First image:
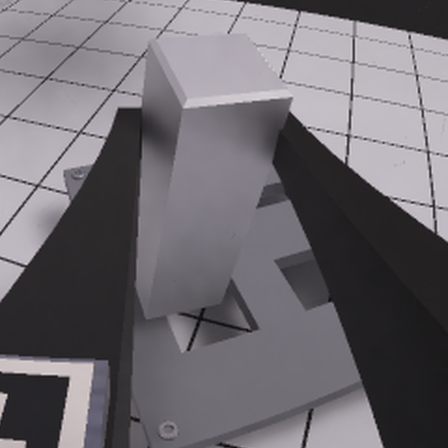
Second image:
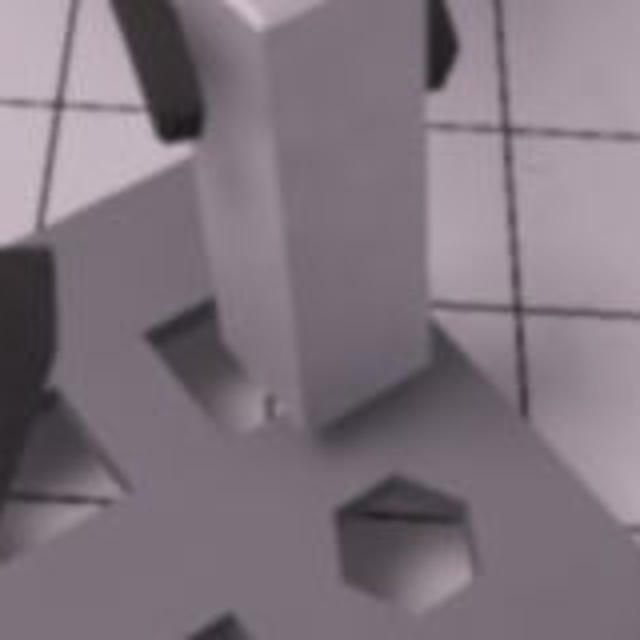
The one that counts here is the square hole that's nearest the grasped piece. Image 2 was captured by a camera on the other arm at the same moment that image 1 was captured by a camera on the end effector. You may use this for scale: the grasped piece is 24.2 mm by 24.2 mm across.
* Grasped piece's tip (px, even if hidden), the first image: [172, 281]
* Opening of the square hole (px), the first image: [206, 309]
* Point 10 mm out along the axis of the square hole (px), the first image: [208, 290]
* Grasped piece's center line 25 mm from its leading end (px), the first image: [182, 234]
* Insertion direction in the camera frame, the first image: [0.00, 0.82, 0.58]
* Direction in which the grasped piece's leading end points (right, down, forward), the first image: [-0.10, 0.75, 0.66]
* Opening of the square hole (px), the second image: [247, 351]
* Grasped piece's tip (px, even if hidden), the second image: [325, 356]
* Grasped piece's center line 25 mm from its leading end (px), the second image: [316, 253]
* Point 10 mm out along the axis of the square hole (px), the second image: [249, 316]
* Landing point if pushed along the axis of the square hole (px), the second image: [323, 373]
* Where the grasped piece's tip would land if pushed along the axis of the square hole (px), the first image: [171, 291]

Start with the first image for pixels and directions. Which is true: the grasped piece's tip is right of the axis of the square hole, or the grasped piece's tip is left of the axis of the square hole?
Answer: Left

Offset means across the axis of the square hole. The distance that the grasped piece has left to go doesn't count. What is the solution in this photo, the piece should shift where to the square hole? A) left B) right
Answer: B

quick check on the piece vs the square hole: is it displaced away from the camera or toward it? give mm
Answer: away from the camera, 6.4 mm

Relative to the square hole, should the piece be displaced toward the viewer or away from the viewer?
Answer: Toward the viewer

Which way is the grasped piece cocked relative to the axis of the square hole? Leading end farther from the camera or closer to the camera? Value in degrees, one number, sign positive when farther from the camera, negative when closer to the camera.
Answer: +6

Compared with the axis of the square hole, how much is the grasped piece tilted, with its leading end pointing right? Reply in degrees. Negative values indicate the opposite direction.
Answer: -6

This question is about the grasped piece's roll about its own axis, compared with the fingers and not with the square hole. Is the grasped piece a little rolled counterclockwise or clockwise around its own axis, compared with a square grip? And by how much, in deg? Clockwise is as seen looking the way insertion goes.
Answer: 16 degrees counterclockwise
